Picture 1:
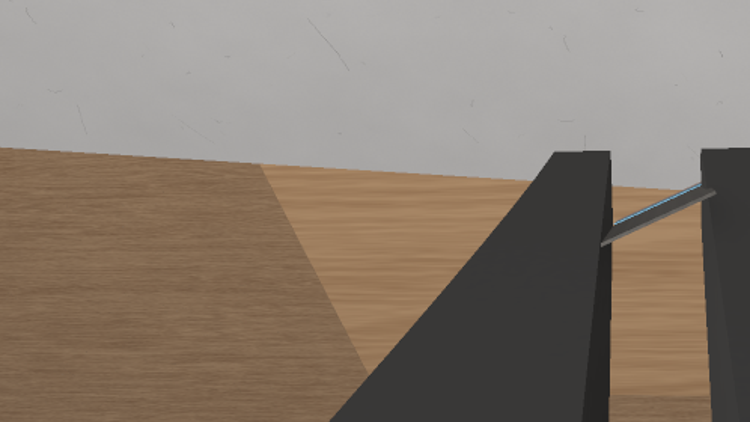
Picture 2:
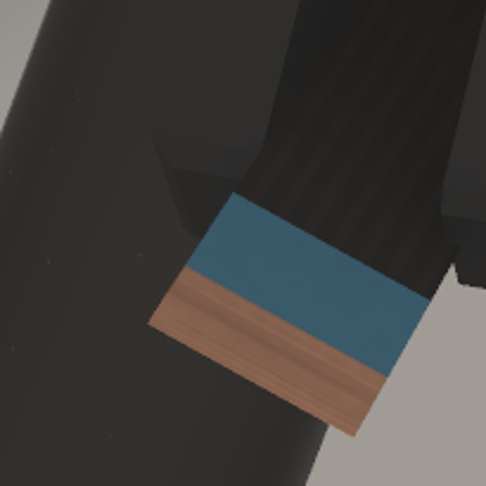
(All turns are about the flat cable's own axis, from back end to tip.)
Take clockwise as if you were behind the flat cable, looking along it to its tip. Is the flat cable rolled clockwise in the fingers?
no
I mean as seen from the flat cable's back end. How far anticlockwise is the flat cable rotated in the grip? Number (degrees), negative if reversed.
23
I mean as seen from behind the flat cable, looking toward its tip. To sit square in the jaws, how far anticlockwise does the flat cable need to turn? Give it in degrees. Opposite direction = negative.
-23
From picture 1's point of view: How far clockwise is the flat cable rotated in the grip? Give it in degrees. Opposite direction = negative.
-23
